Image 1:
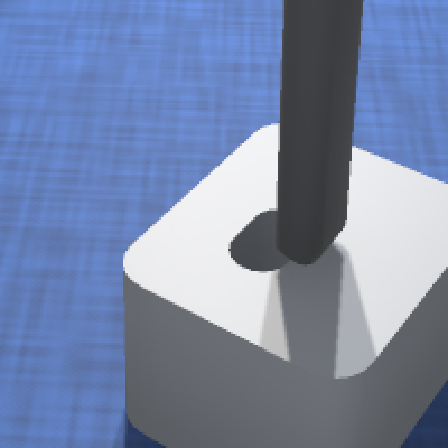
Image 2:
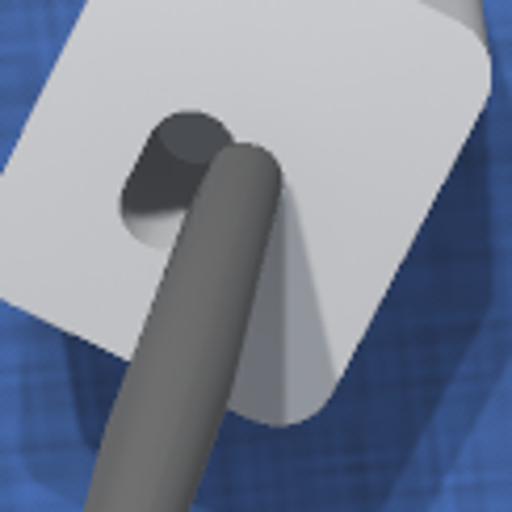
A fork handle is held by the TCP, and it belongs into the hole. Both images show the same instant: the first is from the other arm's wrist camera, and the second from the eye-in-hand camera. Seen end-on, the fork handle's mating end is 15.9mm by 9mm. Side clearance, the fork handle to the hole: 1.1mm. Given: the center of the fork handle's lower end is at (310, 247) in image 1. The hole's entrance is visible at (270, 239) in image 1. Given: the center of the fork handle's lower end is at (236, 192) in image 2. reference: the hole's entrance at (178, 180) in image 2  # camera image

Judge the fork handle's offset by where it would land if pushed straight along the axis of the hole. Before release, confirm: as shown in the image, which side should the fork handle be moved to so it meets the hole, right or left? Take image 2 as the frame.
Left
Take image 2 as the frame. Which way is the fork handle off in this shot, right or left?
It's off to the right.
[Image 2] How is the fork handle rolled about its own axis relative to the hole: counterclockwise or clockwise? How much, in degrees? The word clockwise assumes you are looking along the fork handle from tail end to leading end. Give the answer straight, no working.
Counterclockwise, 1°
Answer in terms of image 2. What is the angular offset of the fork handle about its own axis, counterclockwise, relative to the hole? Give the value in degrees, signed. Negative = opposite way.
+1
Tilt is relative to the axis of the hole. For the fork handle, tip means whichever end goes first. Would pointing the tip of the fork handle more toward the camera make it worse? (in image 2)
Yes
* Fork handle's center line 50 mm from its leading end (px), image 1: (323, 9)
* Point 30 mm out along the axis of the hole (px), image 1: (279, 102)
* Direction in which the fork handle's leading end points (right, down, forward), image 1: [0.02, 0.83, 0.56]
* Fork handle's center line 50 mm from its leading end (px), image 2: (179, 374)
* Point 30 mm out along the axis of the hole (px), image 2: (143, 268)
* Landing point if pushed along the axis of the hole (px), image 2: (236, 191)
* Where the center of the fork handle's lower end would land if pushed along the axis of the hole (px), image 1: (309, 248)
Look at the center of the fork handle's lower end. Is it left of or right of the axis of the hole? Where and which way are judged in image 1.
Right
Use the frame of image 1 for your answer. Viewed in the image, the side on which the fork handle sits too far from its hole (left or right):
Right
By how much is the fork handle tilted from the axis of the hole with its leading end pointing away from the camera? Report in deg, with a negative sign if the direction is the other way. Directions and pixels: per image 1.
+2
